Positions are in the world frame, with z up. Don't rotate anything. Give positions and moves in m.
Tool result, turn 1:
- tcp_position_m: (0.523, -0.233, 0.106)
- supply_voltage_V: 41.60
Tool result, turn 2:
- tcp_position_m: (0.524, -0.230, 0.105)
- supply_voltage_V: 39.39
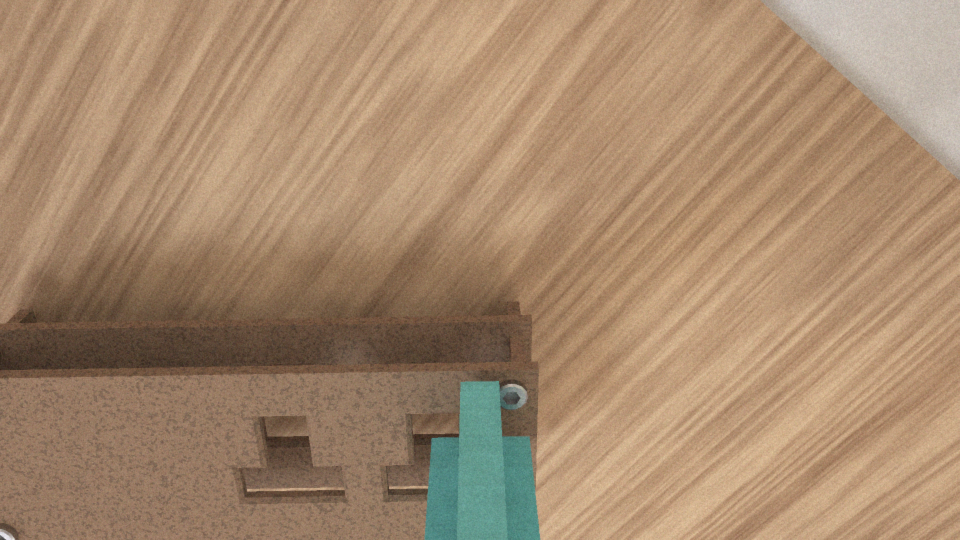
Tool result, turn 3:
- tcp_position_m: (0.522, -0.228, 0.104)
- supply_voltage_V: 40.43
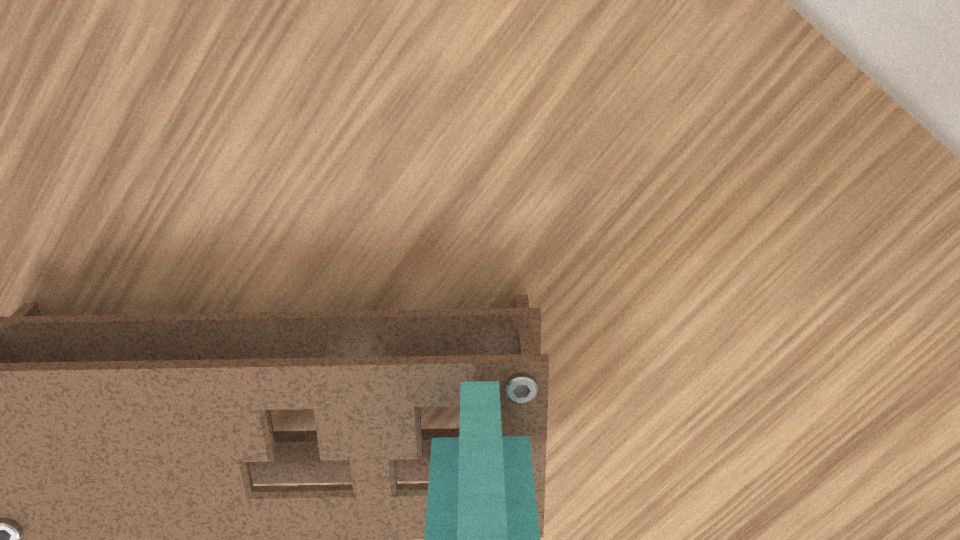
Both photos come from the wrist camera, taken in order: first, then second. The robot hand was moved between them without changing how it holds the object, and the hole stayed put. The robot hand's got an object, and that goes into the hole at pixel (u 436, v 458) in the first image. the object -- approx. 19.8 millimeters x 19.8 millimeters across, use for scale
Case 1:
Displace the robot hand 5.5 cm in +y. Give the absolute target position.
(0.522, -0.173, 0.104)

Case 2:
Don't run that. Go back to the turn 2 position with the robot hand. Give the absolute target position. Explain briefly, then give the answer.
Now at (0.522, -0.228, 0.104)
Move by (0.002, -0.002, 0.001)
x: 0.522 + 0.002 = 0.524
y: -0.228 - 0.002 = -0.230
z: 0.104 + 0.001 = 0.105
=> (0.524, -0.230, 0.105)
